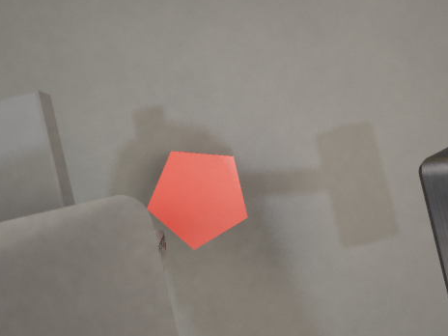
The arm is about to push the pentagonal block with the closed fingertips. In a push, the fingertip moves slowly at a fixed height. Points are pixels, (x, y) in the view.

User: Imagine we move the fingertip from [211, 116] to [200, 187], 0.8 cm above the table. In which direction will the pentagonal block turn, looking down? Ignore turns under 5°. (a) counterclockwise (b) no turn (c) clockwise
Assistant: b
